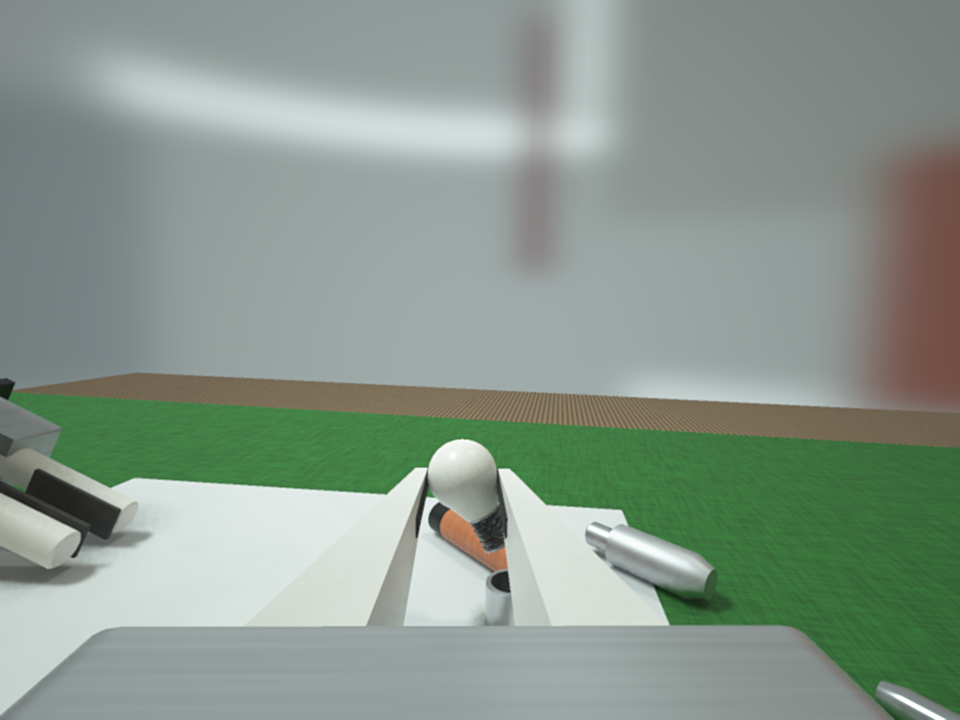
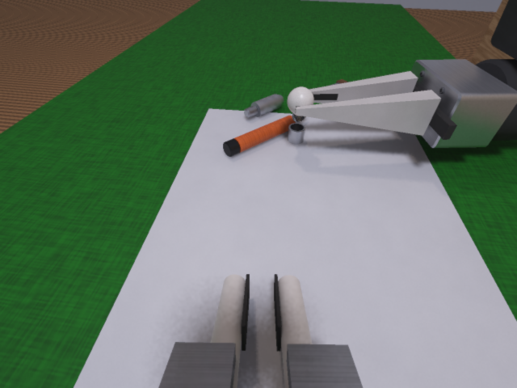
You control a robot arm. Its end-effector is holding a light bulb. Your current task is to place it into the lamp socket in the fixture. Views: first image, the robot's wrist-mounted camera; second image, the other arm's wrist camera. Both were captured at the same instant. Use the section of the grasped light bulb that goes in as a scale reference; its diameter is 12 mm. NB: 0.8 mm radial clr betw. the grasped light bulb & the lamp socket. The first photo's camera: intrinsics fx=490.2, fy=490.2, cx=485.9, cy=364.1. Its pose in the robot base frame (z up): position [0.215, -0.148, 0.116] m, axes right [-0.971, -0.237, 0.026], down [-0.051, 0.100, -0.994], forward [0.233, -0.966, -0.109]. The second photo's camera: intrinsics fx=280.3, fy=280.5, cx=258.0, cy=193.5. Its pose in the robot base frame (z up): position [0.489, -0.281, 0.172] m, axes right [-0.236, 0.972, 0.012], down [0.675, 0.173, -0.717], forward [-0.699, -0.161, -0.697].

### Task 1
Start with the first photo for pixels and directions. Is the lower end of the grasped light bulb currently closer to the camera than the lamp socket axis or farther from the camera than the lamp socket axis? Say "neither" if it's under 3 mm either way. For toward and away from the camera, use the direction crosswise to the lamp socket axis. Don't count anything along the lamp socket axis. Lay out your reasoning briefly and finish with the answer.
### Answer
The first photo: bottom at (500, 542), lamp socket at (510, 581)
The second photo: bottom at (298, 117), lamp socket at (297, 127)
Let g be the gap along the axis, d the offset away from the first photo's camera, and s the offset to the right in the first photo
s ≈ -3.9 mm
In the first photo it looks 11.6 mm out along the axis: 0.87 g + 0.5 d + 0.01 s = 11.6
In the second photo it looks 0.0 mm across the axis (right is positive): -0.99 d - 0.11 s = 0.0
Solving: g = 13.1 mm, d = 0.4 mm
So: neither
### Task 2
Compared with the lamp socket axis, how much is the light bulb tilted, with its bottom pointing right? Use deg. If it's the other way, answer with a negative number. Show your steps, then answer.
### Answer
Bottom at (500, 542)
30 mm back along its center line: (456, 463)
If it were straight, that would be at (502, 454)
The difference has a component of 46.5 px left
At about 3.06 px/mm, that's 46.5 / 3.06 = 15.2 mm
Its back end leans asin(15.2 / 30) = 30° that way, so its bottom points right
So: 30
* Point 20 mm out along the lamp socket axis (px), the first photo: (512, 523)
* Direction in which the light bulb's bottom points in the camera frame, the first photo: [0.48, 0.88, 0.02]
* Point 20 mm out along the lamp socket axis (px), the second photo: (299, 108)
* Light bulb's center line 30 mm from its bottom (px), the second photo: (300, 98)
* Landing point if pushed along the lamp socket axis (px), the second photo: (296, 129)
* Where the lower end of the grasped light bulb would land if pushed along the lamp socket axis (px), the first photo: (499, 580)
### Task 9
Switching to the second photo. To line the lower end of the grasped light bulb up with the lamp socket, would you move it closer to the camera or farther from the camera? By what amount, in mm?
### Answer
Farther, 4.0 mm
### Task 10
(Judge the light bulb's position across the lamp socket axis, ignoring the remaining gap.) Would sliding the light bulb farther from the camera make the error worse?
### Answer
No
